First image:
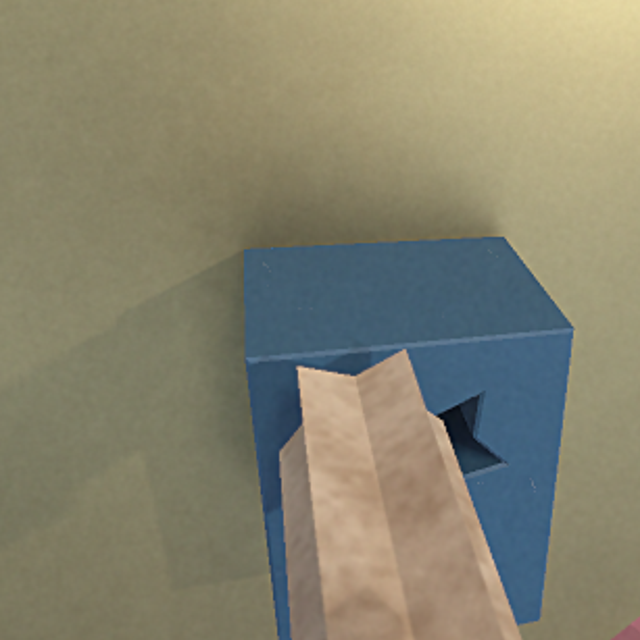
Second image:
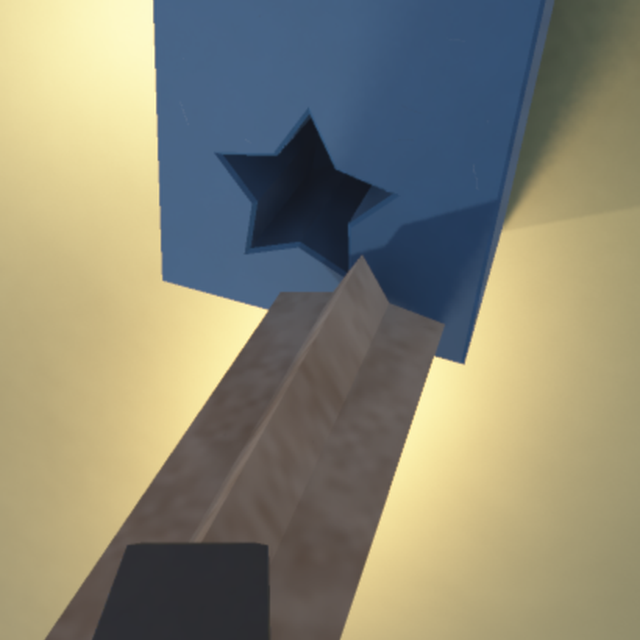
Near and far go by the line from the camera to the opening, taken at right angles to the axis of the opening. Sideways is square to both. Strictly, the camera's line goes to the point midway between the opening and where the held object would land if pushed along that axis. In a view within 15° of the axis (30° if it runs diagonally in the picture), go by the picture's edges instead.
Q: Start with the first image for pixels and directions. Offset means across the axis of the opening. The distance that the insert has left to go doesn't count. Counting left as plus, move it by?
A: -11.5 mm
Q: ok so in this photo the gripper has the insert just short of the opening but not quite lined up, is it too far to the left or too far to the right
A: too far to the left
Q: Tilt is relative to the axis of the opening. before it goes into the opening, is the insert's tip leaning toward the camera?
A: yes
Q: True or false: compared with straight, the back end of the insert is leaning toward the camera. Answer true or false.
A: false
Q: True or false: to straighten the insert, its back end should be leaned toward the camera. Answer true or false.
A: true
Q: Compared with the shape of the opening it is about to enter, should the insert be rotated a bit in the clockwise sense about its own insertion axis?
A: Yes
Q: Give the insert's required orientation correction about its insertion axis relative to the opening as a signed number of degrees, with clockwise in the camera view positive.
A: 5°
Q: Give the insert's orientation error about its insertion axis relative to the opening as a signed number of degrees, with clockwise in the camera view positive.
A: -5°
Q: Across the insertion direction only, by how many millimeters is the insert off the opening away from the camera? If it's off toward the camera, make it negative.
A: -22.2 mm
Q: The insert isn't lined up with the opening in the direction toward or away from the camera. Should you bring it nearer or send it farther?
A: Farther
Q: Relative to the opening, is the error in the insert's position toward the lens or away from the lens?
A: Toward the lens
